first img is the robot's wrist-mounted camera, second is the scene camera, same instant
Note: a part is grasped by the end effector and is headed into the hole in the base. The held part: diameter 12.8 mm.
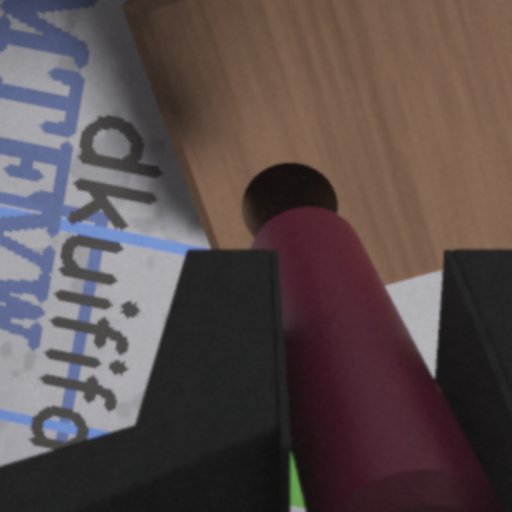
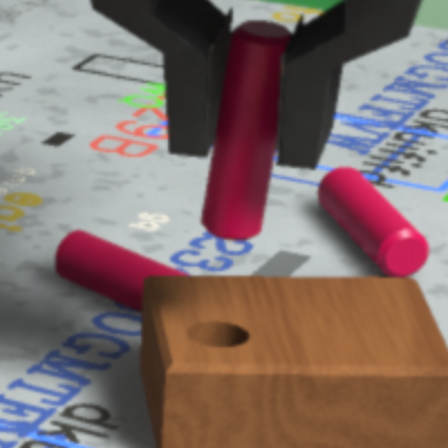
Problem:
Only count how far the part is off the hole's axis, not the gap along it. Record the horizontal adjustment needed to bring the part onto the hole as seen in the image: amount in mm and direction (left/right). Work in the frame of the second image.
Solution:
1.1 mm left
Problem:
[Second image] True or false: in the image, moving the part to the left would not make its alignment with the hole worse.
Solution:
True
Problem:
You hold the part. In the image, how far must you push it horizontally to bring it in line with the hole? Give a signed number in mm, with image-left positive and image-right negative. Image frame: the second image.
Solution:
+1.1 mm
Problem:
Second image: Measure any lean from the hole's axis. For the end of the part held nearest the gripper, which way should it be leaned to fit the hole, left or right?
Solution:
left
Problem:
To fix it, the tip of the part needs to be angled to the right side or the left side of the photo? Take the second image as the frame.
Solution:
It needs to be angled to the right side.
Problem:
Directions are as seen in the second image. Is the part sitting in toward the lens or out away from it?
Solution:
out
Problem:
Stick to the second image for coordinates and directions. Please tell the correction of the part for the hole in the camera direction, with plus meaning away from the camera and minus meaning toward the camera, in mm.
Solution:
-3.6 mm
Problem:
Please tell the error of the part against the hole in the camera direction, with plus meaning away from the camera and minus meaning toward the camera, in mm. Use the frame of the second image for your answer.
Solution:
+3.6 mm
